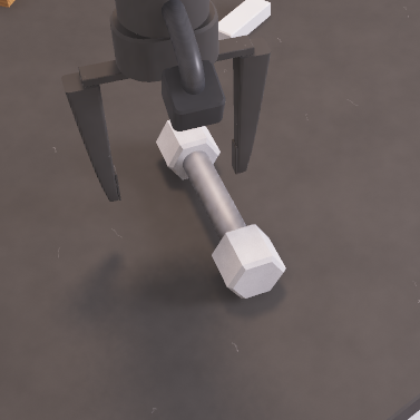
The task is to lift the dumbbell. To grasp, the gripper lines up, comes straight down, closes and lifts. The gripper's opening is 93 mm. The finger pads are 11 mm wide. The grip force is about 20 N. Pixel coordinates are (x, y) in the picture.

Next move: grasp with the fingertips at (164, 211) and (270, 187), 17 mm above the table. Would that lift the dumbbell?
Yes
